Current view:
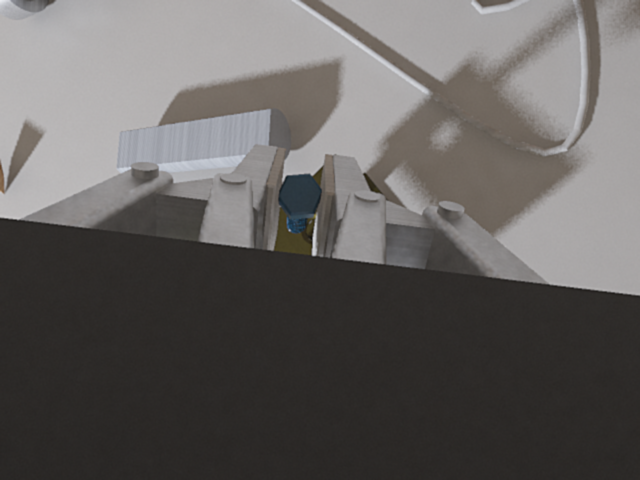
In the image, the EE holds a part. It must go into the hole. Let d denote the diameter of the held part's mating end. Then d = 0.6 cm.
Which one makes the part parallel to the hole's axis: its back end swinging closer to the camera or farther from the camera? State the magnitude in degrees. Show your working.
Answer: Leading end at (296, 224)
30 mm back along its center line: (299, 203)
If it were straight, that would be at (236, 206)
The difference has a component of 49.0 px closer to the camera
At about 3.33 px/mm, that's 49.0 / 3.33 = 14.7 mm
Its back end leans asin(14.7 / 30) = 29° that way, so its leading end points farther from the camera
So: 29° farther
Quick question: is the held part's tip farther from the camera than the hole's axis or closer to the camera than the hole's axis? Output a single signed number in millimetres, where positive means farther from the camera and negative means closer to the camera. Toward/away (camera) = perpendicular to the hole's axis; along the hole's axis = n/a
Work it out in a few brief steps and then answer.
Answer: Leading end at (296, 224), hole at (314, 229)
Gap along the axis ≈ 8.2 mm
Pushed straight in, it lands at (309, 227)
Its miss has a component of 5.0 px farther from the camera
Scale that way ≈ 2.73 px/mm
Offset = 5.0 / 2.73 = 1.8 mm
So: 1.8
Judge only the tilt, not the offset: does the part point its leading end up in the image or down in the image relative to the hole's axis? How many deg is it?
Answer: 10° down
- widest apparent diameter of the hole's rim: 23 px
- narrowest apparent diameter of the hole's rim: 20 px
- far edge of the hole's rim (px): (304, 226)
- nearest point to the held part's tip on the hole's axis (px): (301, 225)
